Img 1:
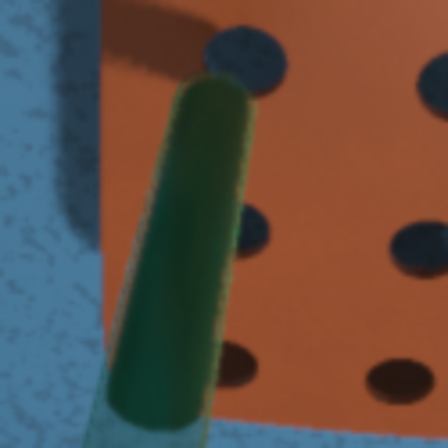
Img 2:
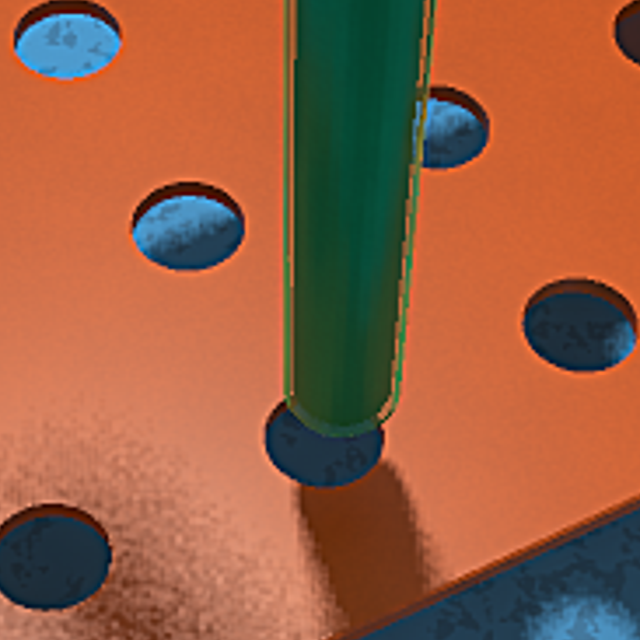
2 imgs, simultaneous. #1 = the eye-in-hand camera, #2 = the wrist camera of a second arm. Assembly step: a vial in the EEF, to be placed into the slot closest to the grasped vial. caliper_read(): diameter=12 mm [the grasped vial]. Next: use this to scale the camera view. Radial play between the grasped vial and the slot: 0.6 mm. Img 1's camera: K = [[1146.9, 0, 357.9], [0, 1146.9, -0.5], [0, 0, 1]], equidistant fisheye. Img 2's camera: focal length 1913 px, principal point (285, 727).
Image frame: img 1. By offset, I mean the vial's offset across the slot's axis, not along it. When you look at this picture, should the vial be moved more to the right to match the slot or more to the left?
right
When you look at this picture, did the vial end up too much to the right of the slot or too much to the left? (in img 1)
left
